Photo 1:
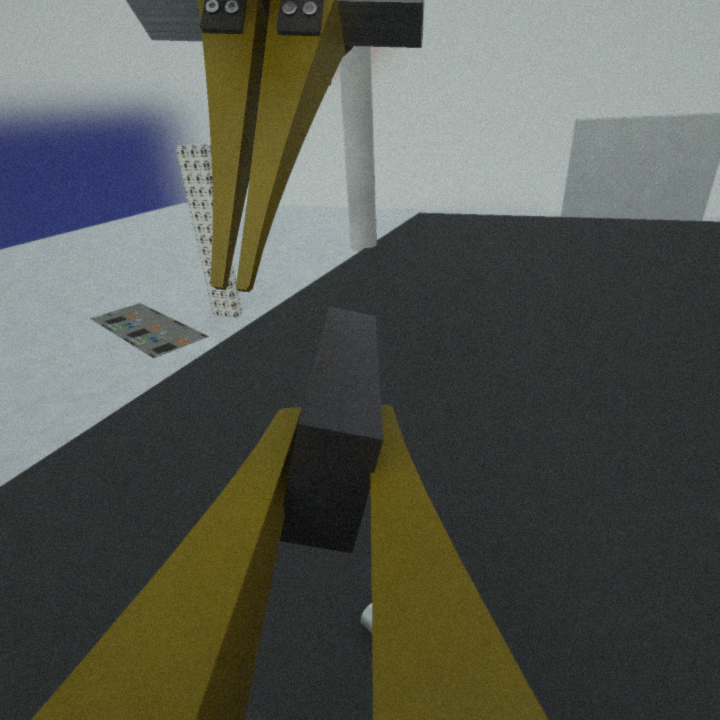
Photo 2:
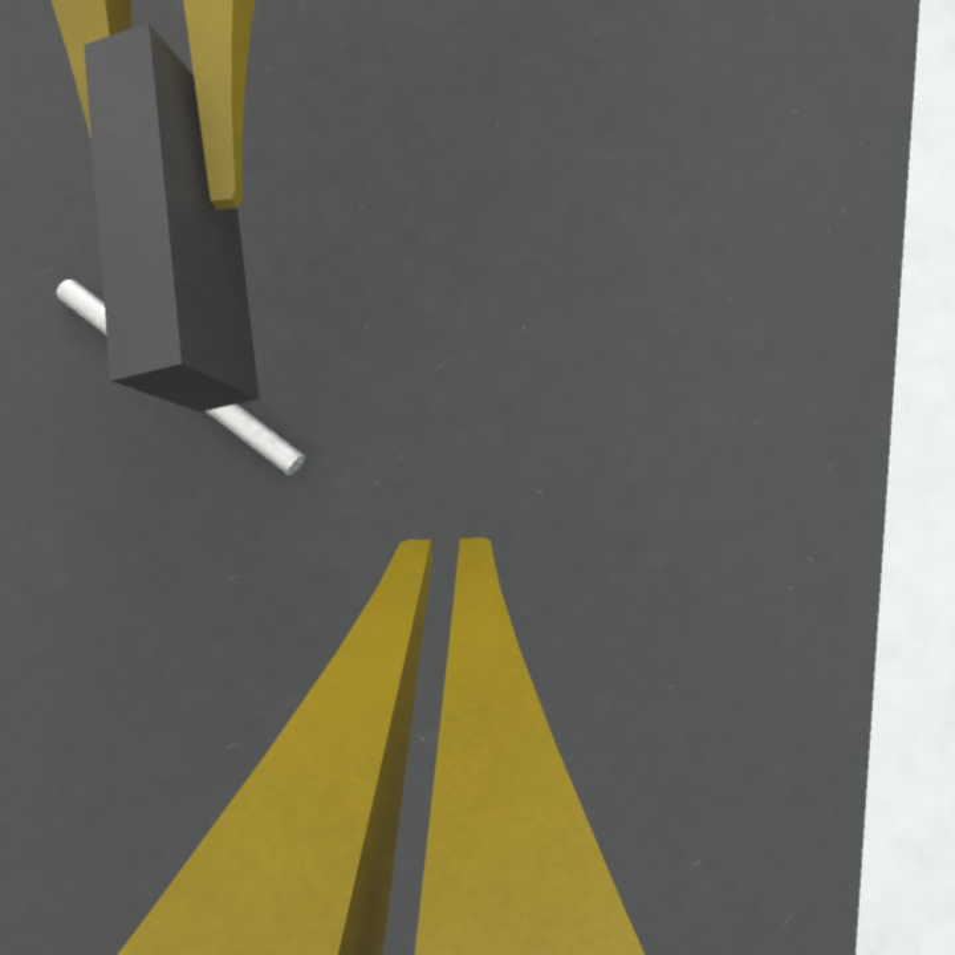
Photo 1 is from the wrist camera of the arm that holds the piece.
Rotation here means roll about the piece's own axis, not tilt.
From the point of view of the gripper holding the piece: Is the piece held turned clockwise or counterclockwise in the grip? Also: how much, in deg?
Clockwise, 14.4°
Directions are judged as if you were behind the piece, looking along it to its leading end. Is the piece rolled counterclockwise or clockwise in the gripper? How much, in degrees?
Clockwise, 14.4°
